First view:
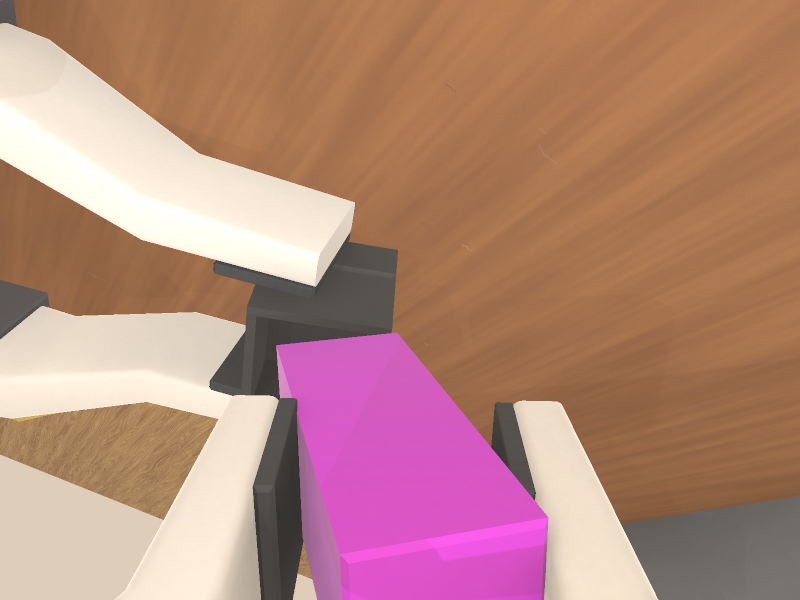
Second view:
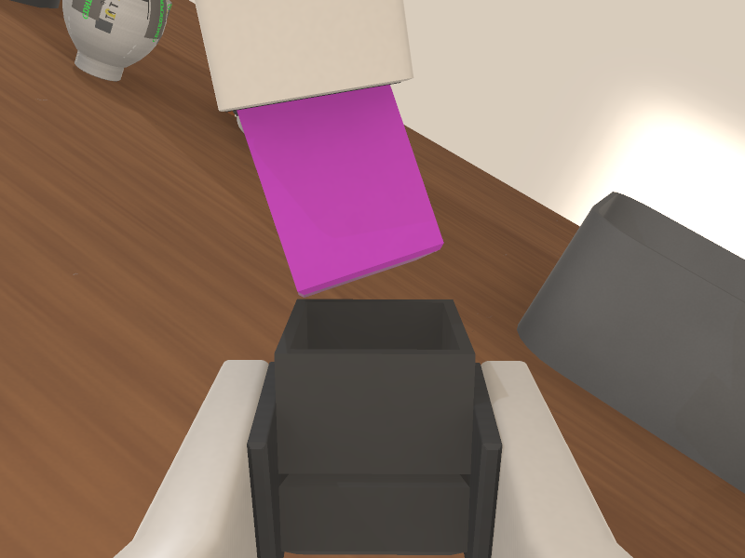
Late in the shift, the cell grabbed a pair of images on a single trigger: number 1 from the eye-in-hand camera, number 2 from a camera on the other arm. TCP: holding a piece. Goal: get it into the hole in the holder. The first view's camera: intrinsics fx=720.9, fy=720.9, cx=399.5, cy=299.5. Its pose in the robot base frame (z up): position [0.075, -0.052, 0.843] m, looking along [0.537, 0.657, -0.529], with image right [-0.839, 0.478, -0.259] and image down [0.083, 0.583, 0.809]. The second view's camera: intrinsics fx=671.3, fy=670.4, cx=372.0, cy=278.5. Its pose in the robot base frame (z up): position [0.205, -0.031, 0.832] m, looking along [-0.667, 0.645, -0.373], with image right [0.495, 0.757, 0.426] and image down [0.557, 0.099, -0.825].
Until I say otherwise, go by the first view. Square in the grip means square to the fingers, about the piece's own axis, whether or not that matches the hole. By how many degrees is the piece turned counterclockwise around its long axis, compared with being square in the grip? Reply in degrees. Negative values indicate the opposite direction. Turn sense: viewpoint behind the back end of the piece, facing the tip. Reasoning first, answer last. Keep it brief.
Across its tip, its midline runs from (283, 400) to (393, 387)
Square in the fingers, that would run from (283, 398) to (393, 389)
So it's rolled about 2° counterclockwise
So: 2
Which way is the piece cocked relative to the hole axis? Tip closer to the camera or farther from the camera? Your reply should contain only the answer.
farther
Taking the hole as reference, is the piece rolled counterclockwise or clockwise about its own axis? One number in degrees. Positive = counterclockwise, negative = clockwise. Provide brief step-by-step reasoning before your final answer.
Across its tip, its midline runs from (283, 400) to (393, 387)
Matched to the hole, that would run from (283, 392) to (393, 394)
So it's rolled about 9° counterclockwise
So: 9
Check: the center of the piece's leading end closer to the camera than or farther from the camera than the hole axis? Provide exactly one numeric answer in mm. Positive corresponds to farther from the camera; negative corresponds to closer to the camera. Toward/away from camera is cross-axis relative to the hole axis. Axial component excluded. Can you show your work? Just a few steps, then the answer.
The first view: tip at (339, 393), hole at (312, 374)
The second view: tip at (366, 275), hole at (374, 323)
Let g be the gap along the axis, d the offset away from the first view's camera, and s the offset to the right in the first view
s ≈ 4.8 mm
In the first view it looks 2.1 mm out along the axis: 0.64 g + 0.77 d - 0.02 s = 2.1
In the second view it looks 6.3 mm out along the axis: 0.95 g - 0.01 d + 0.31 s = 6.3
Solving: g = 5.1 mm, d = -1.3 mm
So: -1.3
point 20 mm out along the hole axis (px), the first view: (292, 464)
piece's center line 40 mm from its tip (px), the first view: (409, 543)
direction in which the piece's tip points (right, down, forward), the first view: [-0.26, -0.27, 0.93]
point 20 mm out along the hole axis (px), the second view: (375, 165)
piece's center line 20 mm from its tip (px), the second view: (318, 134)
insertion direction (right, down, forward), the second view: [0.00, 0.97, 0.24]
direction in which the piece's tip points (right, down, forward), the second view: [0.32, 0.95, -0.01]
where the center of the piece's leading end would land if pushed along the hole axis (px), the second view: (366, 312)
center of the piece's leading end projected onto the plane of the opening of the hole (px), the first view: (343, 373)
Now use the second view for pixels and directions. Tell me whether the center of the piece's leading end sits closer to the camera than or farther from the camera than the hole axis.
farther
